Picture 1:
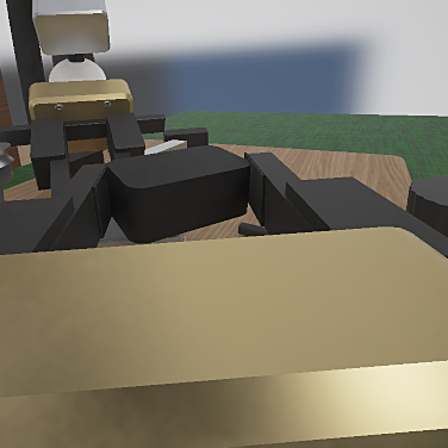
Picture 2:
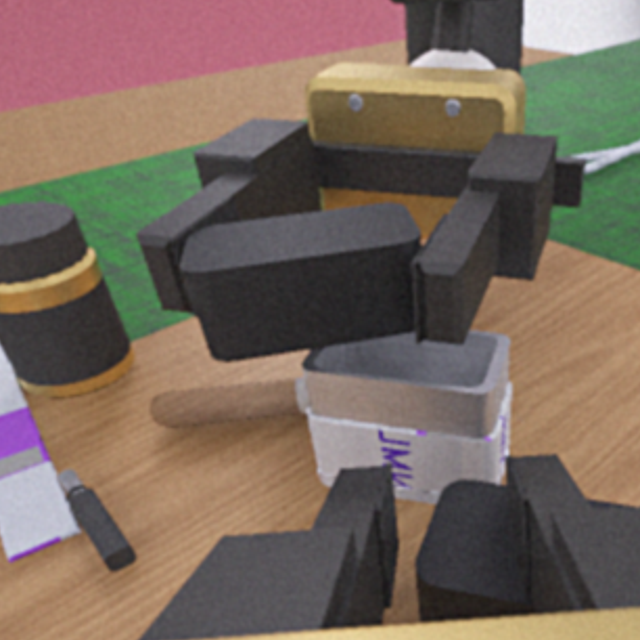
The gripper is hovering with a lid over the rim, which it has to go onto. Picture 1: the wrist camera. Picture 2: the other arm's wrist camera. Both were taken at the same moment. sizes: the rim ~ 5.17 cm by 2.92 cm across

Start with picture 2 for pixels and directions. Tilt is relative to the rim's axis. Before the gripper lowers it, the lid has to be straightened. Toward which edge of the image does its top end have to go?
Right
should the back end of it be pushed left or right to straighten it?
right
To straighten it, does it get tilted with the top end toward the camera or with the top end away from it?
Top toward
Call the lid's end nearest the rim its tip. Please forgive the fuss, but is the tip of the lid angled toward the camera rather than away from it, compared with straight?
Yes
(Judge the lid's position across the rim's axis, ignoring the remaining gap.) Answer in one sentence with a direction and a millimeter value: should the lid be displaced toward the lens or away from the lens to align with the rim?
It should be displaced 11.5 mm toward the lens.
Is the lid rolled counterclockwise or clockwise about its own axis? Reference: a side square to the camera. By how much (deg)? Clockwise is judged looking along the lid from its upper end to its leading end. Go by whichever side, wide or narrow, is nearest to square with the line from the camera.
Clockwise, 1°
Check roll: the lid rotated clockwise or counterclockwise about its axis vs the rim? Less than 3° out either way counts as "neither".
Counterclockwise
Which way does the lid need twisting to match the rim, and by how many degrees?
Clockwise, 27°
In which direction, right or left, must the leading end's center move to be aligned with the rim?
Right
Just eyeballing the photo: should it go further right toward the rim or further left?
It should go further right.
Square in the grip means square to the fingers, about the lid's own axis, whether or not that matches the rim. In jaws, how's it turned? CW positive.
-27°
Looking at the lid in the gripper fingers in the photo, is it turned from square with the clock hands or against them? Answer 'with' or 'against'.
against
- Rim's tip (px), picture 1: [125, 224]
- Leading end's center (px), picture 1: [179, 211]
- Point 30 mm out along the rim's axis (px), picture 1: [117, 161]
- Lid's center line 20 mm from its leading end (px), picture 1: [179, 169]
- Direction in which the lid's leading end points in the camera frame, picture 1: [-0.01, 0.94, 0.34]
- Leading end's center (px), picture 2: [320, 319]
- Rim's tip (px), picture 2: [408, 351]
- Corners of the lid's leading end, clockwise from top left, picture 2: [216, 310], [411, 280], [434, 329], [208, 367]
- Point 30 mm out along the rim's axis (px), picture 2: [400, 241]
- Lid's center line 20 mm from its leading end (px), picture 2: [304, 245]
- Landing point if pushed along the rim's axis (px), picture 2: [323, 337]
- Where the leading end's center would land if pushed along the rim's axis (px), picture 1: [180, 222]
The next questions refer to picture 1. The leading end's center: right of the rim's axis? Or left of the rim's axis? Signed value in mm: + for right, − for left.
24.7
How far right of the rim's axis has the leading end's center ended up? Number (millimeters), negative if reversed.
24.7
